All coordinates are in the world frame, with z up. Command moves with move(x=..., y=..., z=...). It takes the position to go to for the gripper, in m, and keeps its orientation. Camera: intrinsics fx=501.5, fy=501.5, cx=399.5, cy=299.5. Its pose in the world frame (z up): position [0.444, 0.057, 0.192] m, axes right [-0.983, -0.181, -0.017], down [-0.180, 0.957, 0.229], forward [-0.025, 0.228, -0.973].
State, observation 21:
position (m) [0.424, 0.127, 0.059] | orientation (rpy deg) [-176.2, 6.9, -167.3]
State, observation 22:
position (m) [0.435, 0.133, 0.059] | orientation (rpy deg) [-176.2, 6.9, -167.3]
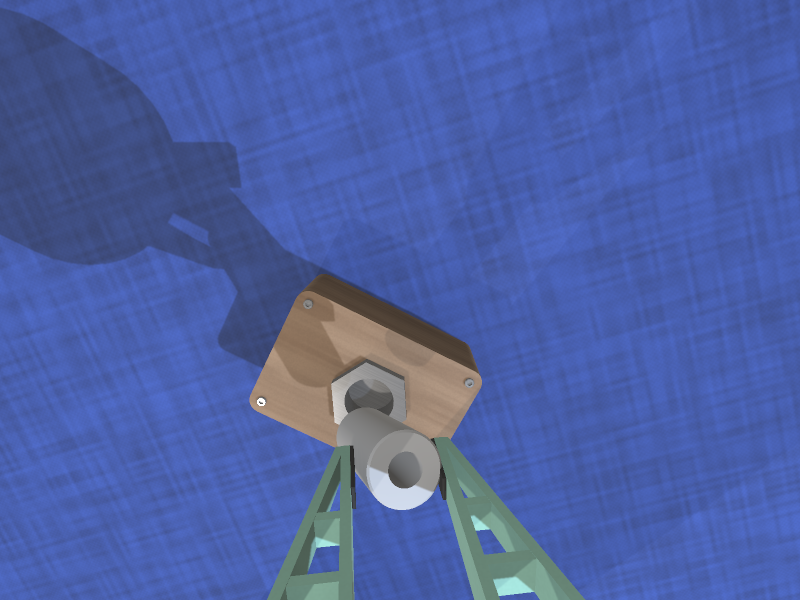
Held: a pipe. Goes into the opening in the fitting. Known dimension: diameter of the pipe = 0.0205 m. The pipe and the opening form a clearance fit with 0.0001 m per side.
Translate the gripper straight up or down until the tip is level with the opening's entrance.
move(x=0.435, y=0.133, z=0.028)
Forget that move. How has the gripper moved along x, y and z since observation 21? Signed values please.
[0.011, 0.006, 0.000]
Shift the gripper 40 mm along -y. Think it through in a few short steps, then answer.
Now at [0.435, 0.133, 0.059]
Move by [0.000, -0.040, 0.000]
x: 0.435 + 0.000 = 0.435
y: 0.133 - 0.040 = 0.093
z: 0.059 + 0.000 = 0.059
Final answer: move(x=0.435, y=0.093, z=0.059)
